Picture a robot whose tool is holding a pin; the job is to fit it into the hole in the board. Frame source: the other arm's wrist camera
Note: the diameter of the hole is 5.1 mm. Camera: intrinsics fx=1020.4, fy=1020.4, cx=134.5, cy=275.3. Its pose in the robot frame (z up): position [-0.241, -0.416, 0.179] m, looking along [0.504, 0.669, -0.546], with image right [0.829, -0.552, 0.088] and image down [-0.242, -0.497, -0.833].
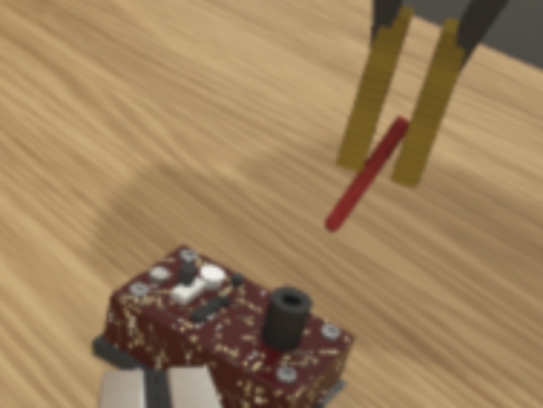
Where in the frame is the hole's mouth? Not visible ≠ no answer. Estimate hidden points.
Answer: (291, 299)
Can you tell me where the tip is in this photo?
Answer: (328, 230)
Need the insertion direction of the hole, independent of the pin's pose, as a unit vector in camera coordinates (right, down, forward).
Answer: [-0.15, 0.80, 0.58]
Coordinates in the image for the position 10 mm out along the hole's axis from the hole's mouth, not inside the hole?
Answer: (301, 268)
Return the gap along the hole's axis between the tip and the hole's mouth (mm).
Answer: 23.7 mm
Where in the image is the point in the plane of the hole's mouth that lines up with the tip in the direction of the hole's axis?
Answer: (304, 305)
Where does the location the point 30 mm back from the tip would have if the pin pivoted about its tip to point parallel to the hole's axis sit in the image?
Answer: (362, 121)
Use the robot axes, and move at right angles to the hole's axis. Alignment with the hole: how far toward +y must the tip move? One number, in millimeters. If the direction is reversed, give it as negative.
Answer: 3.6
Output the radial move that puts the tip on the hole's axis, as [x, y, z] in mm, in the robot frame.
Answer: [-1.3, 3.6, 0.3]
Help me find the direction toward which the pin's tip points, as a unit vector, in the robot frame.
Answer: [-0.34, 0.18, -0.92]
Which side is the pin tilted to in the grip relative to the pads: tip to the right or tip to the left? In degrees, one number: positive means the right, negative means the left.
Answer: -16
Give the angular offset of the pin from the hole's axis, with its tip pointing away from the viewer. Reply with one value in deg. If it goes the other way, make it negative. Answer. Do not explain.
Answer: -10
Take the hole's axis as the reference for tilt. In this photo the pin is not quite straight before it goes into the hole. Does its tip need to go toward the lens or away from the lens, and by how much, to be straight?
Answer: Away from the lens, 10°
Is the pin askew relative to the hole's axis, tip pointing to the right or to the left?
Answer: Left
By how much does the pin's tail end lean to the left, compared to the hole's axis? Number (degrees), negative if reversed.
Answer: -16
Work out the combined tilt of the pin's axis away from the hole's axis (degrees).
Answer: 19°
